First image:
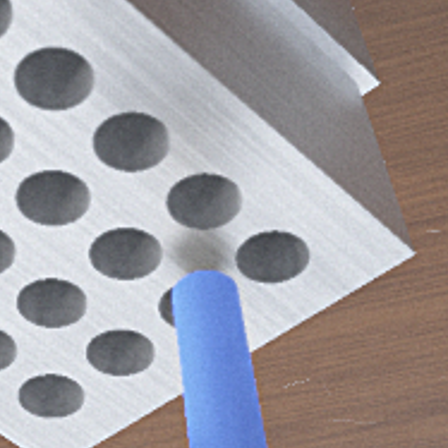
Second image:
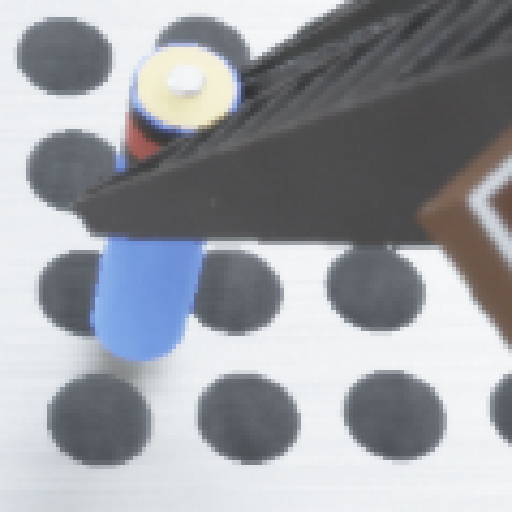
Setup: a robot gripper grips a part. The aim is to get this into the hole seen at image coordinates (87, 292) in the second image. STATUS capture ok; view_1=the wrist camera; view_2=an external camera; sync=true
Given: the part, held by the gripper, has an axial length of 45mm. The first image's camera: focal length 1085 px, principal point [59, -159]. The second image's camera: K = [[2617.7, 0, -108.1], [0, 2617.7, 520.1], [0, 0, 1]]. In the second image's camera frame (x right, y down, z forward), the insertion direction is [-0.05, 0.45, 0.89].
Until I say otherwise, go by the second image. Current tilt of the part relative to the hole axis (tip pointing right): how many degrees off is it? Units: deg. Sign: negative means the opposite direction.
+2
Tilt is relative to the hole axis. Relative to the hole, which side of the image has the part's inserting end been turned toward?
Right
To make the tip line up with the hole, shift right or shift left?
Left
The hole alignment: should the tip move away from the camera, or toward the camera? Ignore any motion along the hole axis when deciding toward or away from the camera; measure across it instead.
Away
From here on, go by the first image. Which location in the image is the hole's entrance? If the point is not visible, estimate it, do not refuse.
[194, 306]
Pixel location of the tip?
[204, 291]
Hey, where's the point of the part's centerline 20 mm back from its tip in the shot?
[222, 409]
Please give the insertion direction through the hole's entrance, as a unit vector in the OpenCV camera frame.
[0.02, -0.46, 0.89]
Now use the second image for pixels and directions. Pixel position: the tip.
[139, 322]
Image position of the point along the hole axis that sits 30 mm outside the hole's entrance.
[121, 138]
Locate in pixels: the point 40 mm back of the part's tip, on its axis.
[180, 110]
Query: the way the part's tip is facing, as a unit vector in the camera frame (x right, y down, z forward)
[-0.02, 0.45, 0.89]
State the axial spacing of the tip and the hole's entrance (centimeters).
0.35 cm
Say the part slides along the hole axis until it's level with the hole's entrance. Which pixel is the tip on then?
[135, 338]
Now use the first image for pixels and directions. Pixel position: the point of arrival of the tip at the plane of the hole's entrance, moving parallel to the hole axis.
[202, 273]
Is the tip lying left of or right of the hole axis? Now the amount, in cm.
Right, 0.20 cm
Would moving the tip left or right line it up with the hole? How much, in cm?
Left, 0.20 cm
